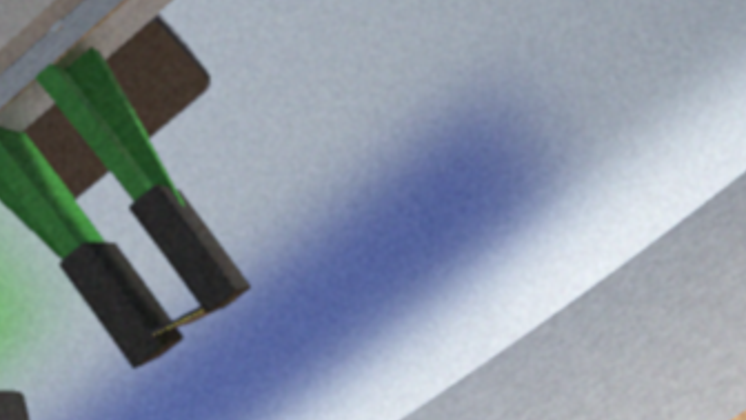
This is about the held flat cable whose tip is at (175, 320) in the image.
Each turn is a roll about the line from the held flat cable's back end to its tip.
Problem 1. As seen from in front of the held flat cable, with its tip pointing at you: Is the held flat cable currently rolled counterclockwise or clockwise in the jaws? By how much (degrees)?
10 deg clockwise
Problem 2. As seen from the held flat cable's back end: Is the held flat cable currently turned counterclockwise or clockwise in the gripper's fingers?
counterclockwise
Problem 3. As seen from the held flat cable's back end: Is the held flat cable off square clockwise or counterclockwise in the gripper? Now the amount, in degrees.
10 deg counterclockwise
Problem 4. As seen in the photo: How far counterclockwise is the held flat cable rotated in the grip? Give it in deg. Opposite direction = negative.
-10
